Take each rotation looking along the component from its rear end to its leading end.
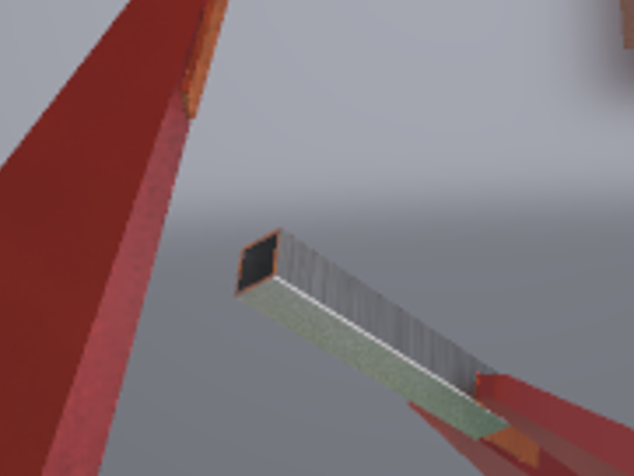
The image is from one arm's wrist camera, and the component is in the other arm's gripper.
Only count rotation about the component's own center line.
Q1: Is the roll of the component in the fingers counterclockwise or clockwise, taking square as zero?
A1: Clockwise
